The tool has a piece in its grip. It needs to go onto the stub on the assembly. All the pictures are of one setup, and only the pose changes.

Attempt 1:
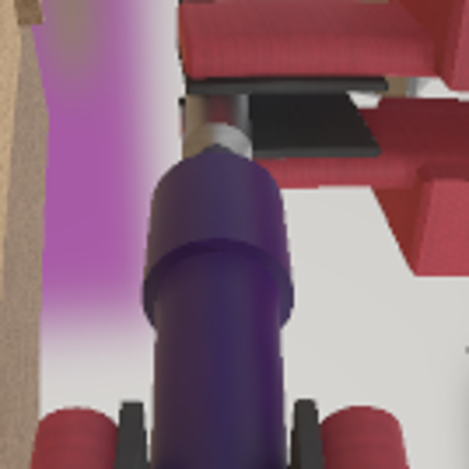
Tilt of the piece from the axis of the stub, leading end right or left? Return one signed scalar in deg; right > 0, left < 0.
0

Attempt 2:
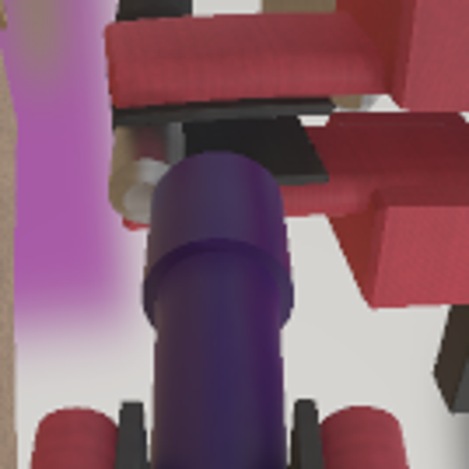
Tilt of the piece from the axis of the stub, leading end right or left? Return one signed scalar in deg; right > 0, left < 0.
+2

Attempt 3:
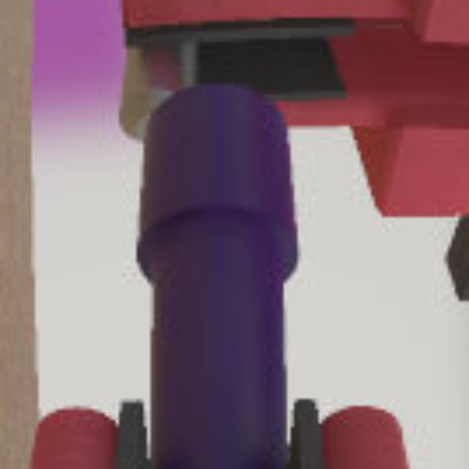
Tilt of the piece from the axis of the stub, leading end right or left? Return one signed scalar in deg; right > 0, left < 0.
0

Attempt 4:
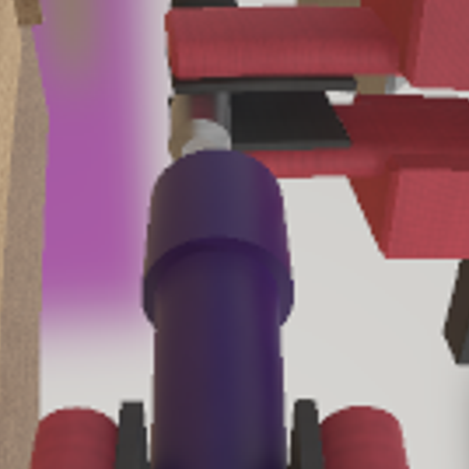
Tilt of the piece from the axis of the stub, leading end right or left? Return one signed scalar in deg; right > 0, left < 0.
0

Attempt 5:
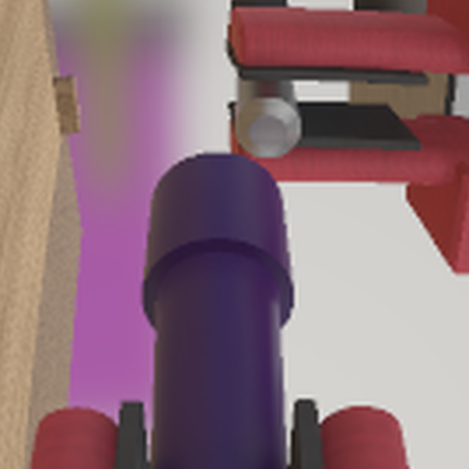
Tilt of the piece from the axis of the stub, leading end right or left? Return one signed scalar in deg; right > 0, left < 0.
-2

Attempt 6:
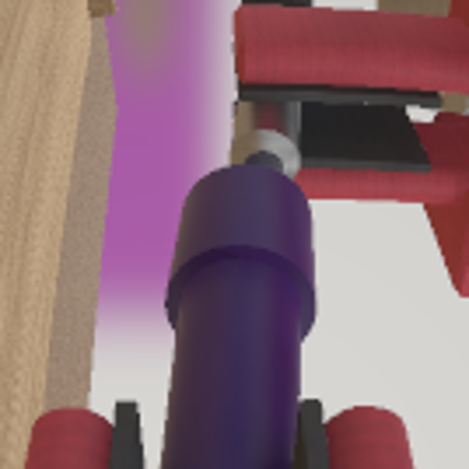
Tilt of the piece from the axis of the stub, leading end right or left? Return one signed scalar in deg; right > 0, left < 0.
-1

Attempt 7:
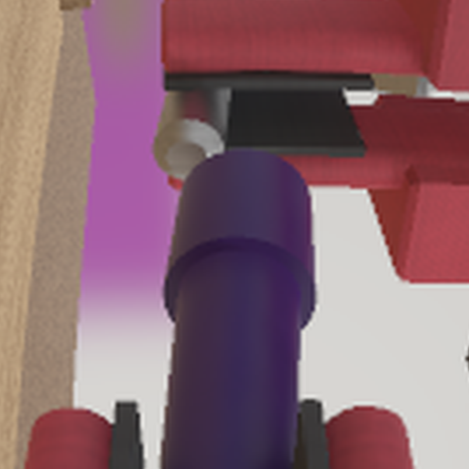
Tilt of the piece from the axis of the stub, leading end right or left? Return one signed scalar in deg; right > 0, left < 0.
0

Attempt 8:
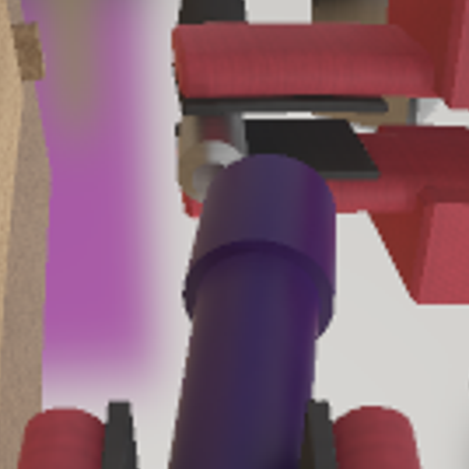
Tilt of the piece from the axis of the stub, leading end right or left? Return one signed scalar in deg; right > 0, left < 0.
+7
